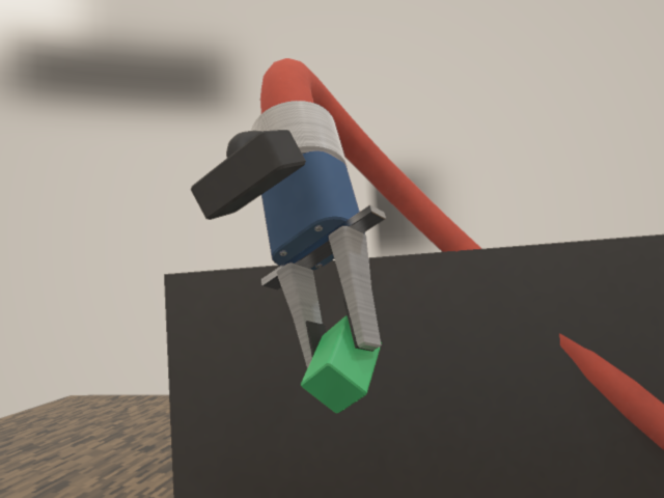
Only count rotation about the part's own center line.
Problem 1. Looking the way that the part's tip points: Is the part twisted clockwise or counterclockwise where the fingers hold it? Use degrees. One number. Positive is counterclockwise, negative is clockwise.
-10
